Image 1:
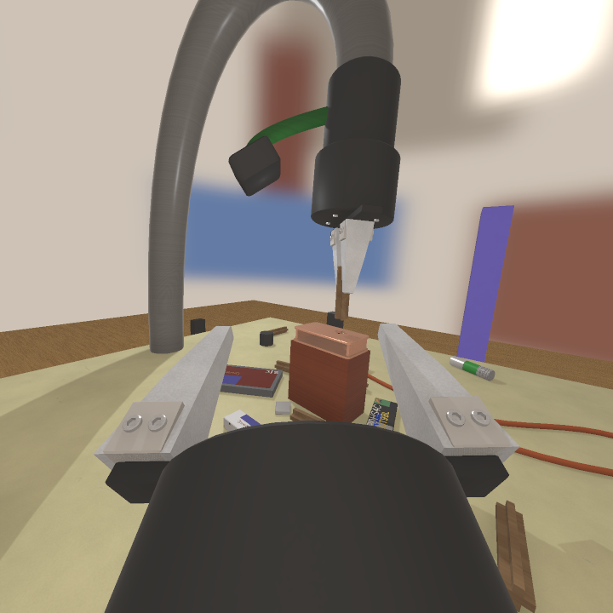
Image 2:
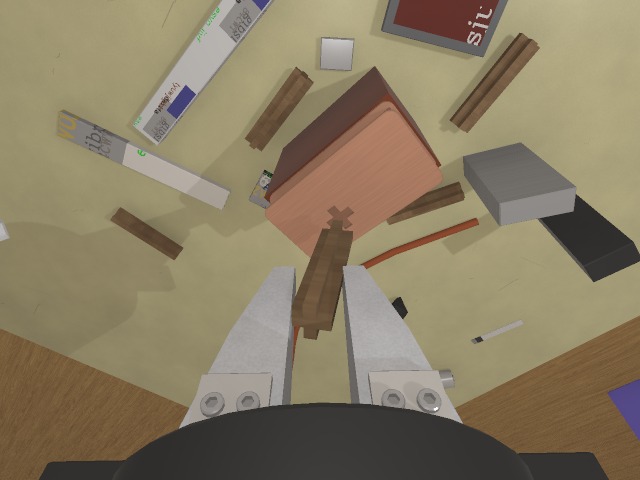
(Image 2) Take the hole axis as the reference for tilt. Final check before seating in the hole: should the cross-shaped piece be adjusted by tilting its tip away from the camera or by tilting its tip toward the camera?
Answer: It should be adjusted by tilting its tip 3.5° toward the camera.
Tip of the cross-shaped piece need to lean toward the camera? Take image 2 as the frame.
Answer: Yes
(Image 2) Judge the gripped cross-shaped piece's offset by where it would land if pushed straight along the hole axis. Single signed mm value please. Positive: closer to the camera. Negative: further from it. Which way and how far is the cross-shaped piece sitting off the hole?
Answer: 1.4
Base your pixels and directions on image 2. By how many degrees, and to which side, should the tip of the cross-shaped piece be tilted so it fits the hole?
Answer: 8.4° to the left
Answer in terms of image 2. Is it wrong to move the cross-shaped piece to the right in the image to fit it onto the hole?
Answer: No
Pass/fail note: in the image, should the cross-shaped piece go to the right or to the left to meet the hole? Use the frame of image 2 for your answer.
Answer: To the right
